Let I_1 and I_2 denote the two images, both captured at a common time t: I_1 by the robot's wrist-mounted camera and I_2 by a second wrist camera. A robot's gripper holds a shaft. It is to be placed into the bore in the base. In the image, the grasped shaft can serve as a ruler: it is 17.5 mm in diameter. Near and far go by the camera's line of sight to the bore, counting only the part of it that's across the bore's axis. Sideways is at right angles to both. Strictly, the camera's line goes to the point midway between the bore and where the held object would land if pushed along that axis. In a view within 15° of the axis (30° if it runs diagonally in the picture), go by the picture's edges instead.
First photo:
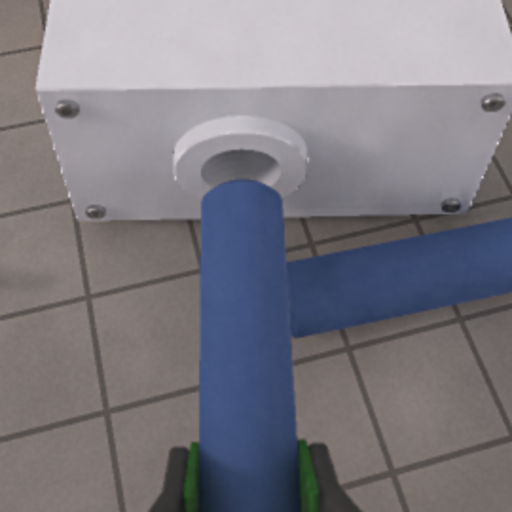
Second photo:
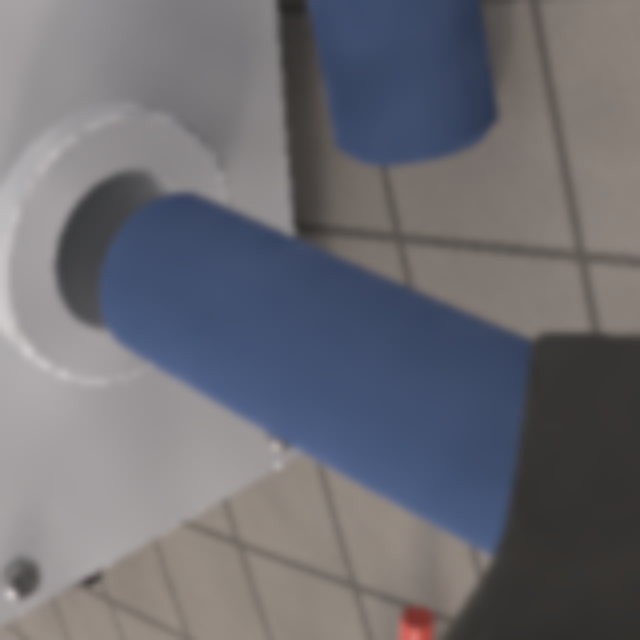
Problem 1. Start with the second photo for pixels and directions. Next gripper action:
It's lined up and straight, so push it straight in.
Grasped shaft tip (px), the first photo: (241, 196)
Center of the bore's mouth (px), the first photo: (241, 172)
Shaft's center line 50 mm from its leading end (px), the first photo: (248, 435)
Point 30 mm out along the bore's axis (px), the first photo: (244, 298)
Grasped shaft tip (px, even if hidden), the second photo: (159, 269)
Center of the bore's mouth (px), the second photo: (124, 251)
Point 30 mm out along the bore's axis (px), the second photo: (312, 348)
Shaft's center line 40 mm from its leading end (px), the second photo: (442, 413)
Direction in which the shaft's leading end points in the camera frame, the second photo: [-0.81, -0.24, 0.54]
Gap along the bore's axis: 0.6 cm
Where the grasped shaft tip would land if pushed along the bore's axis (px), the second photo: (124, 251)
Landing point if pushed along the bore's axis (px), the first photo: (241, 172)
